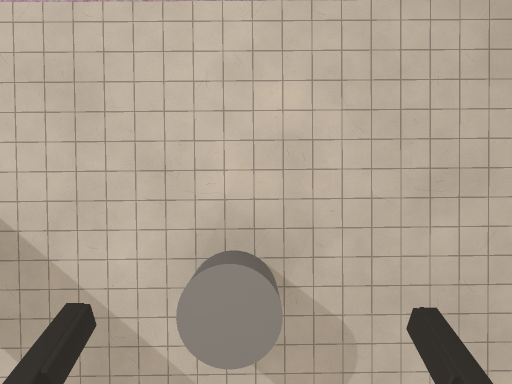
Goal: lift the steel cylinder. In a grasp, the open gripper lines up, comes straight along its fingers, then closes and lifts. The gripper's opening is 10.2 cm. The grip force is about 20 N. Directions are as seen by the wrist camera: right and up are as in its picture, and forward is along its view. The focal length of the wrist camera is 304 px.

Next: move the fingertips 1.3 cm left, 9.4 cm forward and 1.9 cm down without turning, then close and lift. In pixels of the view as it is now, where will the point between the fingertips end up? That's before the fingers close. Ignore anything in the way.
[233, 285]

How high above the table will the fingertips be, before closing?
1.6 cm

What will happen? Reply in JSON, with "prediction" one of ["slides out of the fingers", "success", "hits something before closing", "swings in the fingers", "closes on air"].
{"prediction": "success"}

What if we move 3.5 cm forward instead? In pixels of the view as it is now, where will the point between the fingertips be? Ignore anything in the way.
[253, 283]

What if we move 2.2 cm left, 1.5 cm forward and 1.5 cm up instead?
[193, 260]

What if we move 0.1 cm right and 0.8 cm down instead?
[254, 340]

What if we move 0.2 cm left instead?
[246, 316]

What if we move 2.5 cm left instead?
[175, 316]

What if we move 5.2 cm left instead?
[91, 316]

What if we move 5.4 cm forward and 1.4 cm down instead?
[253, 300]

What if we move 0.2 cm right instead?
[256, 316]
